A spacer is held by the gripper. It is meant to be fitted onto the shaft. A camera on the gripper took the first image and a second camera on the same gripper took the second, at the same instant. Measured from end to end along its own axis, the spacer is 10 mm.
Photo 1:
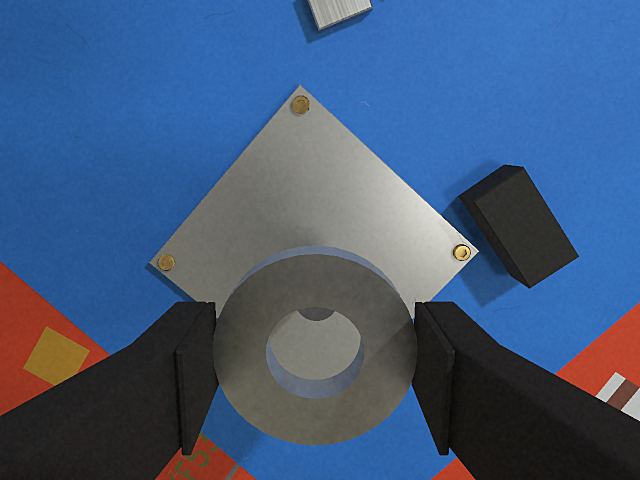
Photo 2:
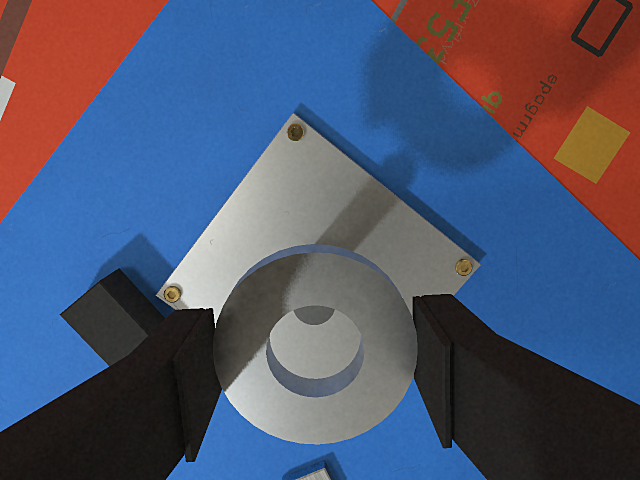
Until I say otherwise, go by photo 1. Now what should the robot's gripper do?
It's lined up and straight, so guide it straight on.

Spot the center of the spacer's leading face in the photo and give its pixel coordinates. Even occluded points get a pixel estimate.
(315, 337)

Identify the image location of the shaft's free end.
(316, 300)

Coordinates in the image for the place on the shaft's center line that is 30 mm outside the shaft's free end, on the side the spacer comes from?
(316, 336)

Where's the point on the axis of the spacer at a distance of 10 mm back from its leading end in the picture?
(315, 353)

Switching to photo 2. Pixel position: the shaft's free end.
(314, 304)

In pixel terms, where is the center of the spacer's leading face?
(315, 336)

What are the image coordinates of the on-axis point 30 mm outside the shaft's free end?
(313, 341)

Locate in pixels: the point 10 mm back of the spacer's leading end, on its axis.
(315, 352)

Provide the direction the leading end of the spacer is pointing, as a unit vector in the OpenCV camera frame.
[0.00, -0.20, 0.98]

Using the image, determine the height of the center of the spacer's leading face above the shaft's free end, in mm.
29 mm

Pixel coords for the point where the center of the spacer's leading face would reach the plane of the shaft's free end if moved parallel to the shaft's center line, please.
(315, 302)

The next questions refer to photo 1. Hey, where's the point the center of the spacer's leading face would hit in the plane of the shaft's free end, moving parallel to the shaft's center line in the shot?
(315, 303)
